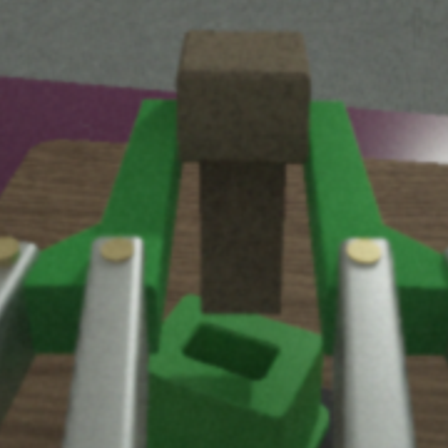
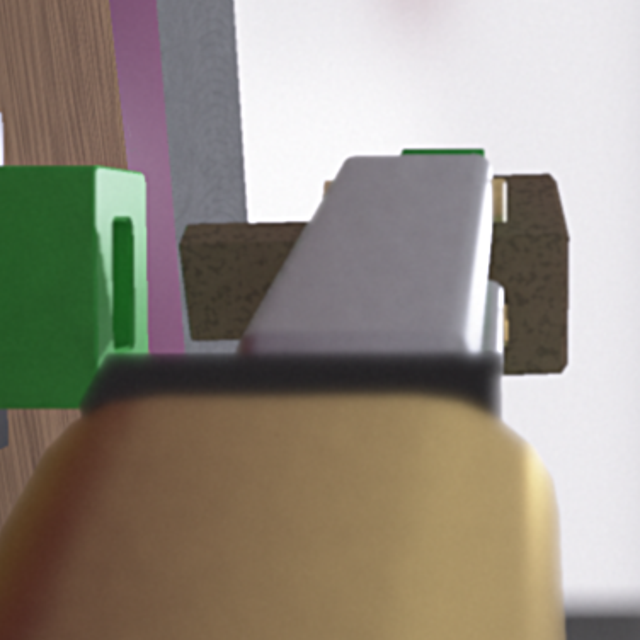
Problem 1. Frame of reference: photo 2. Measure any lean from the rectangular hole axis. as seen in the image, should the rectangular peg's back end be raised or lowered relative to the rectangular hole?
it should be lowered.

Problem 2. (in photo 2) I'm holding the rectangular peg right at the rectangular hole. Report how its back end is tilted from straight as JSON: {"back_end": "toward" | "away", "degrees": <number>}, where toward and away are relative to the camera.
{"back_end": "away", "degrees": 3}

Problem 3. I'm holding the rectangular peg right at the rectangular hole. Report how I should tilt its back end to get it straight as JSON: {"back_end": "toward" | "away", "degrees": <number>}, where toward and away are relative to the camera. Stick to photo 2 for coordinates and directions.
{"back_end": "toward", "degrees": 3}

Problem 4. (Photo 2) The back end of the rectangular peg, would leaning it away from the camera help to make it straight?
No

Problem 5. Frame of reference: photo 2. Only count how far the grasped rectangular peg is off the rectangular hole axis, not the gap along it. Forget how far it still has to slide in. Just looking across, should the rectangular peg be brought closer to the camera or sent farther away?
closer

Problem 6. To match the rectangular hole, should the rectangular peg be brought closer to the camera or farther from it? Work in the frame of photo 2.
Closer
